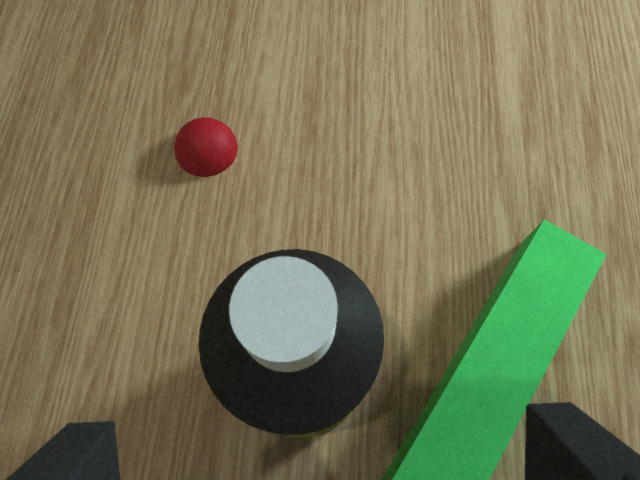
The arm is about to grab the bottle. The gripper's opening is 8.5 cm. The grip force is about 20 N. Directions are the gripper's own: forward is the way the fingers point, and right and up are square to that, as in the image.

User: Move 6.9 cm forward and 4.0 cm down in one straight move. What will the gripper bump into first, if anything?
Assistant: Nothing
